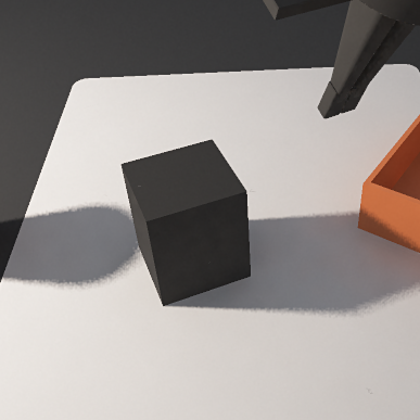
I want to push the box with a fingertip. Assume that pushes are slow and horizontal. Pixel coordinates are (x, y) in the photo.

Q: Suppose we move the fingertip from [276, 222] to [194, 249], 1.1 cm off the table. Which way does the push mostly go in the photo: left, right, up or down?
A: left

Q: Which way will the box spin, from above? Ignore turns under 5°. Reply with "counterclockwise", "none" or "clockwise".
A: none
